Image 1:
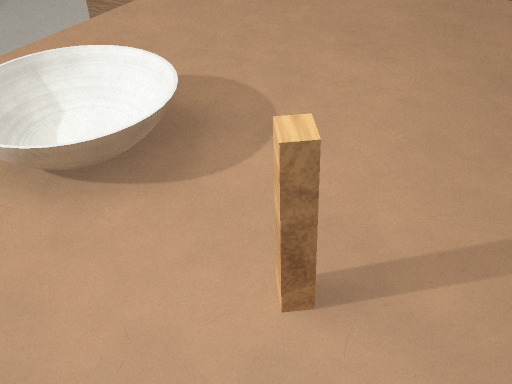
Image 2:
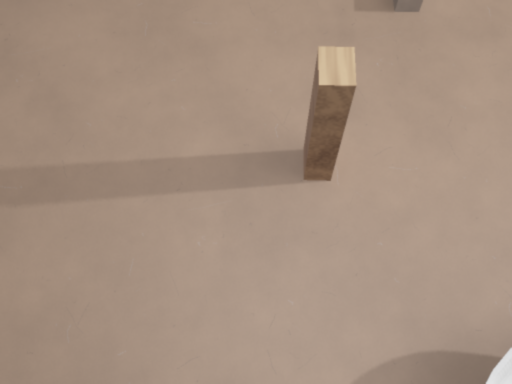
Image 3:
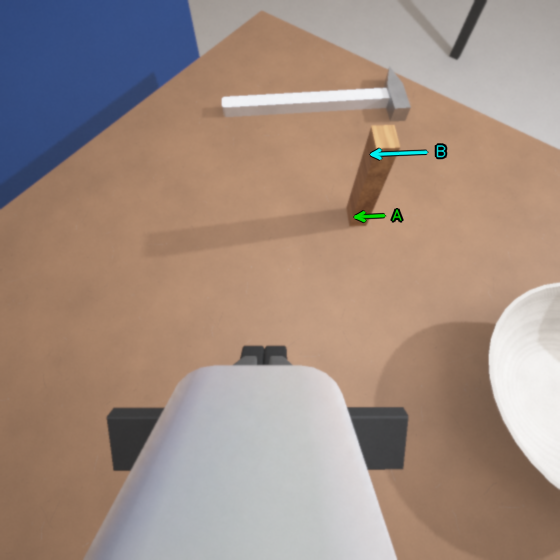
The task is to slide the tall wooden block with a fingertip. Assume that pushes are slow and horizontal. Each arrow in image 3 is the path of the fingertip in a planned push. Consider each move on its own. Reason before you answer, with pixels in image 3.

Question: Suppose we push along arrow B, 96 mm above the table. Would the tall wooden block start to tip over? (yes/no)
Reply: Center of mass: (368, 182)
Path: (426, 152) to (372, 154)
The push is 96 mm up, and the edge of the base is 10 mm past the center of mass.
Tipping takes table friction over about 0.1, and most tables have more.
Answer: yes

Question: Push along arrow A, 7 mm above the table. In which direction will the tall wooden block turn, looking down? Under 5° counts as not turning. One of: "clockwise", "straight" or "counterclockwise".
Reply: Center of mass: (368, 182)
Path: (383, 215) to (356, 216)
Looking along the push, its line passes 5 mm left of the center of mass.
Pushing on the left turns it clockwise.
Answer: clockwise
